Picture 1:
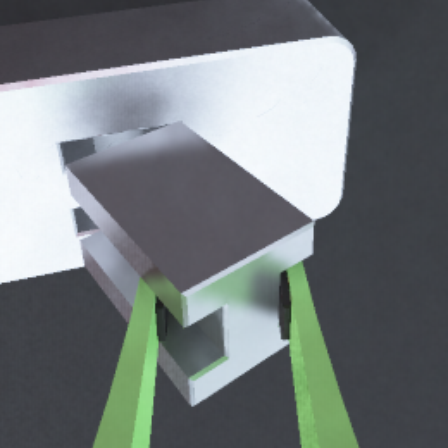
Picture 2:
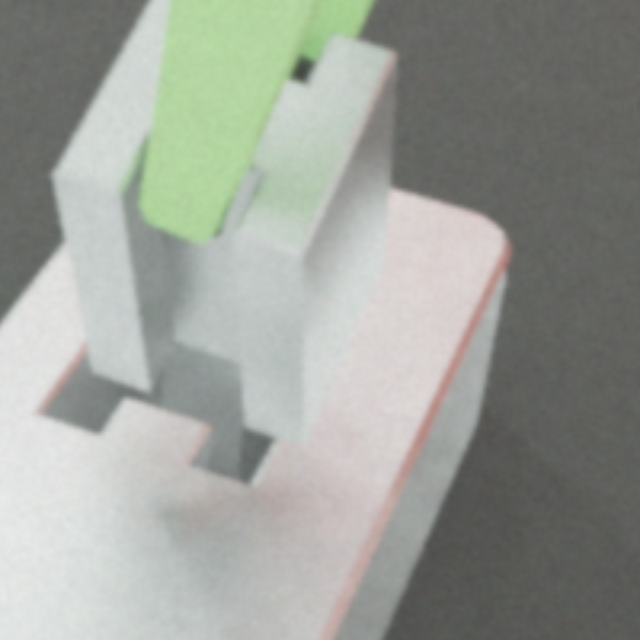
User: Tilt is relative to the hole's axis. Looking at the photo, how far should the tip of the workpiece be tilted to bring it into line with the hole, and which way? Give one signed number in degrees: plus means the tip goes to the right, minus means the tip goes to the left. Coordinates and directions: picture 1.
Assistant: 21°
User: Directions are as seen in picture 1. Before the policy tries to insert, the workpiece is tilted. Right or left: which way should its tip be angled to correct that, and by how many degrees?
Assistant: Right, 21 degrees
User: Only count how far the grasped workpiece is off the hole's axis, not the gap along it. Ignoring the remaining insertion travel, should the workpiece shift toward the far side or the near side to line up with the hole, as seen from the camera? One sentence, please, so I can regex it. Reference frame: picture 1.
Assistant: It should shift toward the far side.
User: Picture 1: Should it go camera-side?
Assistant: No.
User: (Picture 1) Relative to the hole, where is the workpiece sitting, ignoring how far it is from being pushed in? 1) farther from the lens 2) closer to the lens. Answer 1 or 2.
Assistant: 2
